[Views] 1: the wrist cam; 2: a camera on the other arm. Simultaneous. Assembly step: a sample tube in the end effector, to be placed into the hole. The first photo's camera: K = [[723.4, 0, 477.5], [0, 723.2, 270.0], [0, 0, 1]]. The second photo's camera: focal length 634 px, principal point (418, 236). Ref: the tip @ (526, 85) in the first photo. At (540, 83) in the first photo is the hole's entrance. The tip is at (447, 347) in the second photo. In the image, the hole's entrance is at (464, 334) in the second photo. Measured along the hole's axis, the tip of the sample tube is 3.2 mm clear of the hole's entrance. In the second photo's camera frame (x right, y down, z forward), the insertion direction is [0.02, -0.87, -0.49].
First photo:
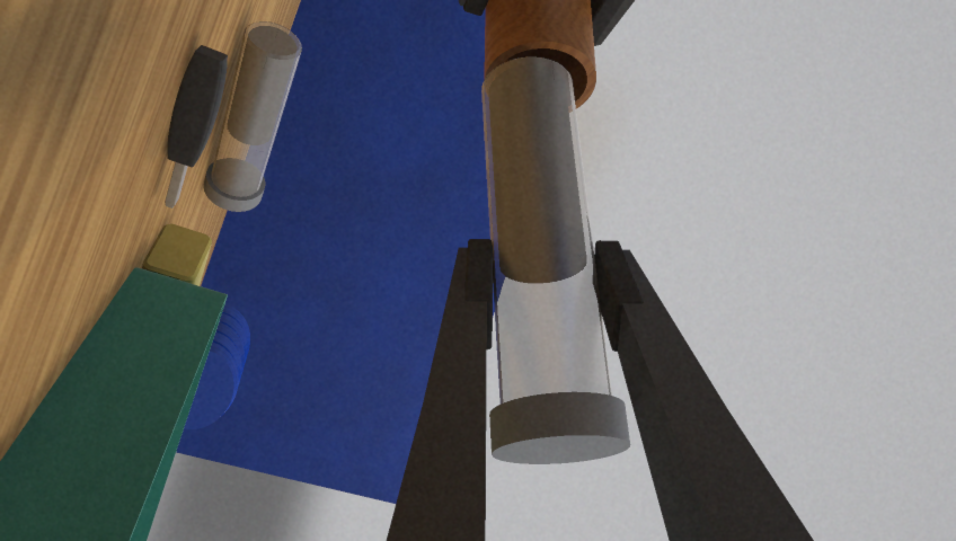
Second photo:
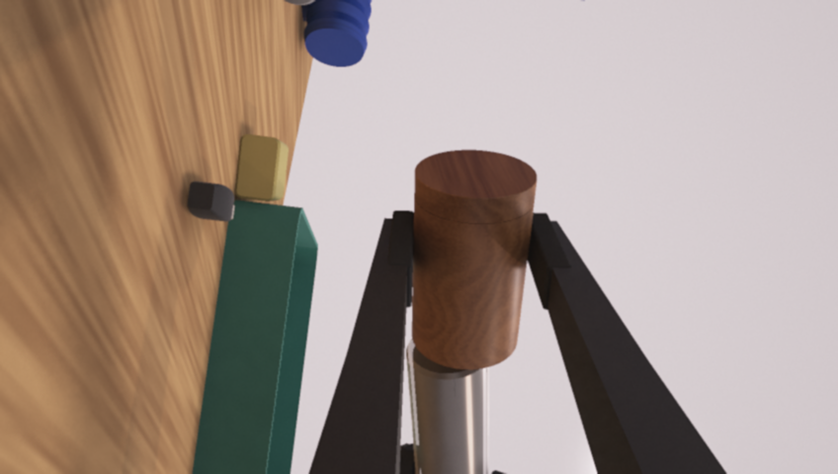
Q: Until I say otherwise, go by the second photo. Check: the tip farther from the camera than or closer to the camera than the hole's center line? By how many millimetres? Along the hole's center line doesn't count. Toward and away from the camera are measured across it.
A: Closer, 1.7 mm

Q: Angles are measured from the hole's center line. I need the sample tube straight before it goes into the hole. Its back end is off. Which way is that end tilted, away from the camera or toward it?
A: Away from the camera.

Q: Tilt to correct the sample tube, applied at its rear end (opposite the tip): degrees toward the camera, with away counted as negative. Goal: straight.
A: 2°

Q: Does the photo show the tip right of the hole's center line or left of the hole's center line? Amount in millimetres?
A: Left, 4.1 mm

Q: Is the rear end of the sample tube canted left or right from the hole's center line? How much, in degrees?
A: Right, 4°

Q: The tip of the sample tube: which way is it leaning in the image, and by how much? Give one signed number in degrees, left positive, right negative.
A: 4°
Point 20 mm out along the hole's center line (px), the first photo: (542, 150)
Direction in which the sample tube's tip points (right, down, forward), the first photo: [-0.05, -0.90, 0.43]
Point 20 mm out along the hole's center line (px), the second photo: (460, 393)
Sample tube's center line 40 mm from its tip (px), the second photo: (451, 456)
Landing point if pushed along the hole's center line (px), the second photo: (447, 337)
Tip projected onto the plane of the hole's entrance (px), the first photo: (526, 74)
